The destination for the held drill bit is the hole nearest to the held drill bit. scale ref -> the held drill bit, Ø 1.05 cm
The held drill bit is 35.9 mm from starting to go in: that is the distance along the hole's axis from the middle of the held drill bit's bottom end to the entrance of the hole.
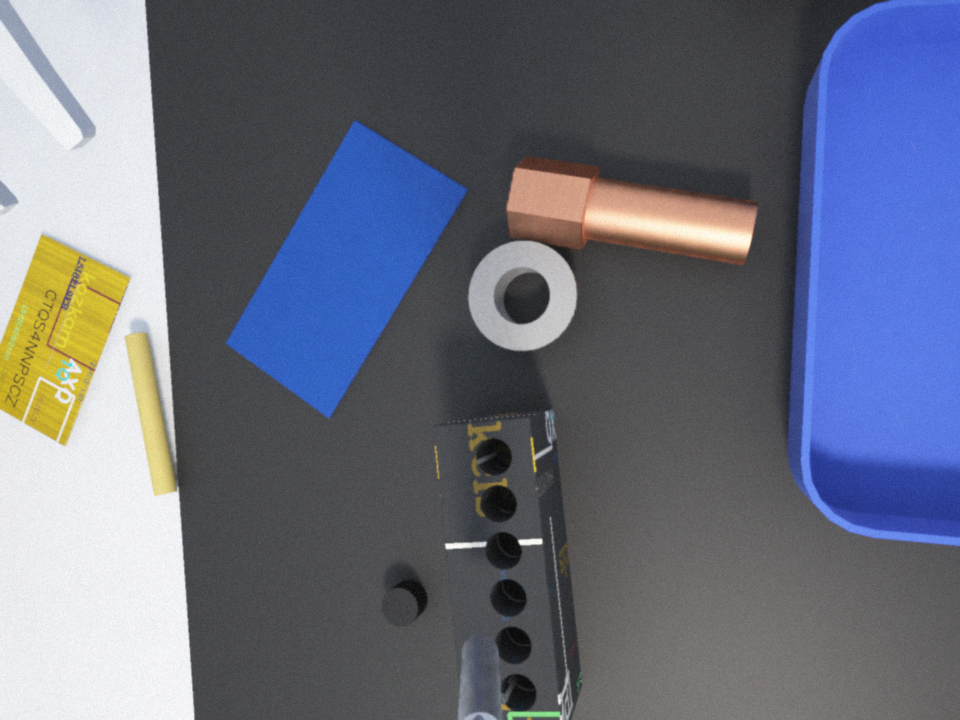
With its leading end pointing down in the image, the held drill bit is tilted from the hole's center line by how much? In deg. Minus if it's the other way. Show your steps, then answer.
Leading end at (480, 650)
30 mm back along its center line: (480, 694)
If it were straight, that would be at (450, 692)
The difference has a component of 1.0 px down in the image
At about 3.93 px/mm, that's 1.0 / 3.93 = 0.3 mm
Its tail end leans asin(0.3 / 30) = 1° that way, so its leading end points up in the image
Answer: -1

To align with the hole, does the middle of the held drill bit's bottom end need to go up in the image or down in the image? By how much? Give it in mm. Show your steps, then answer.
Leading end at (480, 650), hole at (508, 597)
Gap along the axis ≈ 35.9 mm
Pushed straight in, it lands at (506, 613)
Its miss has a component of 15.5 px down in the image
Scale that way ≈ 2.97 px/mm
Offset = 15.5 / 2.97 = 5.2 mm
Answer: Up, 5.2 mm

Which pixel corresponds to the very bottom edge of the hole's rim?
(508, 616)

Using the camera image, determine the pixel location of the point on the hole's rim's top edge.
(508, 579)

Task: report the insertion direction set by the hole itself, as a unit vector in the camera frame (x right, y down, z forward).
[0.25, 0.01, 0.97]

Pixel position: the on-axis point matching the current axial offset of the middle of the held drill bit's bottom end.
(482, 633)
